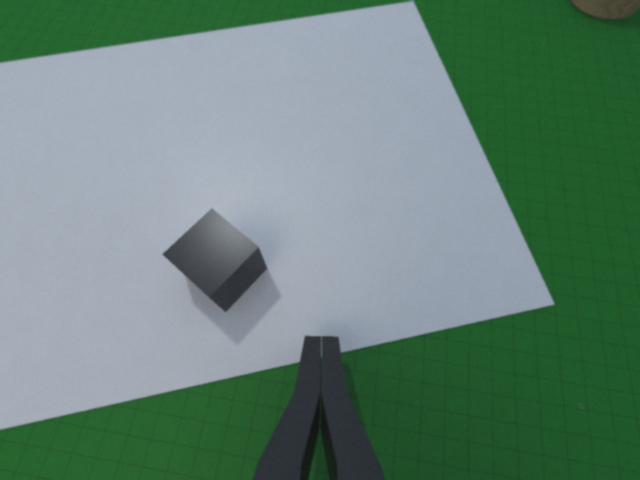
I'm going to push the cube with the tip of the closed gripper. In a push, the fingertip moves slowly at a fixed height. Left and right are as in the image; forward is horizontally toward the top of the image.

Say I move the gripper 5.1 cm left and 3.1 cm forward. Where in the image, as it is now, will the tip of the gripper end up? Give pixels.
(205, 279)

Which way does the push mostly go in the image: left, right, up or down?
left

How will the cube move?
It slides, and turns clockwise by about 50° (seen from above).
